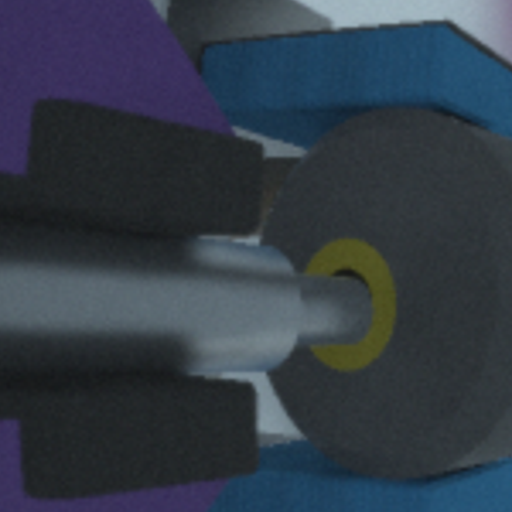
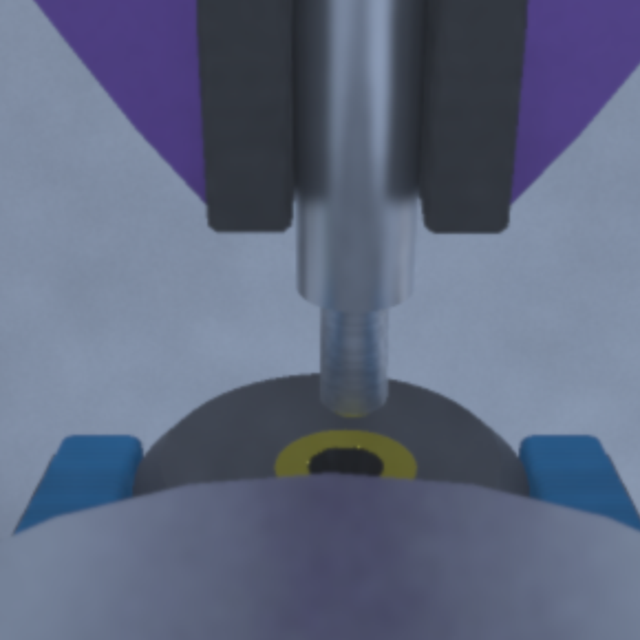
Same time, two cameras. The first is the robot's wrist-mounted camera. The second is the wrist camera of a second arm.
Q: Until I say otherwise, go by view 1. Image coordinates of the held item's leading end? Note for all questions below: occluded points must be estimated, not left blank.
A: (355, 311)
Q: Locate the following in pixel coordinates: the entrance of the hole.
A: (345, 304)
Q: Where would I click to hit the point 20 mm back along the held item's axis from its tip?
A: (166, 304)
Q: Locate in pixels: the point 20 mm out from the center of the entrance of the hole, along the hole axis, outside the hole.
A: (175, 295)
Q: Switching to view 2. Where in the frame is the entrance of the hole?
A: (345, 466)
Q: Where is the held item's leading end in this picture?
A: (353, 404)
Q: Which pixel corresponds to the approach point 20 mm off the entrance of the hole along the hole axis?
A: (347, 234)
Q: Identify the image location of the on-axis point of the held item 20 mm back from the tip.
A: (356, 173)
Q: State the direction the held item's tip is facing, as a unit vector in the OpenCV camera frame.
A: [0.00, 0.83, 0.56]
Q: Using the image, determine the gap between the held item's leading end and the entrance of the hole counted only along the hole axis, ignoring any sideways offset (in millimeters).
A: 3 mm
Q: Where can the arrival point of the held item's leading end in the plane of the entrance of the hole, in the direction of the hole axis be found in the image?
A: (352, 441)
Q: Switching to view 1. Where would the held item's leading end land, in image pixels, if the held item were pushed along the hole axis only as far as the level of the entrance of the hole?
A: (380, 312)
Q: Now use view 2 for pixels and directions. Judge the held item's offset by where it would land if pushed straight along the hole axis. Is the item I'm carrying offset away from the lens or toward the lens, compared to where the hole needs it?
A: It's offset away from the lens.
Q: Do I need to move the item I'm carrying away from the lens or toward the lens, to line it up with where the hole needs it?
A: I need to move it toward the lens.
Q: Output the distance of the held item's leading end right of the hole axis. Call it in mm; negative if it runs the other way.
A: 1
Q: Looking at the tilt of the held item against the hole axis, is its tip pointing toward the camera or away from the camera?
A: Away
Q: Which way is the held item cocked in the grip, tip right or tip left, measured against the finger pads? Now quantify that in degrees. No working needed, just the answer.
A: 0°
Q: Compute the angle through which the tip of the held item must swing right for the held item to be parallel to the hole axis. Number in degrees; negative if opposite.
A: 0
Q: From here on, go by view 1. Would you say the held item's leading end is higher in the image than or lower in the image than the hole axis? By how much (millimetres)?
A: Lower, 1 mm
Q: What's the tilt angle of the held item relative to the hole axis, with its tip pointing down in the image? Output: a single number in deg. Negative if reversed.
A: 0
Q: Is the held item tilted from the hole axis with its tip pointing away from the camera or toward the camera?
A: Toward
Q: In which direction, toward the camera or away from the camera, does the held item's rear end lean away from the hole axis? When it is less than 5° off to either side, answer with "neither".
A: neither
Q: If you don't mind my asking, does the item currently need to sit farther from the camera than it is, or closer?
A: farther
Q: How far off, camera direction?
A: 4 mm too close to the camera.
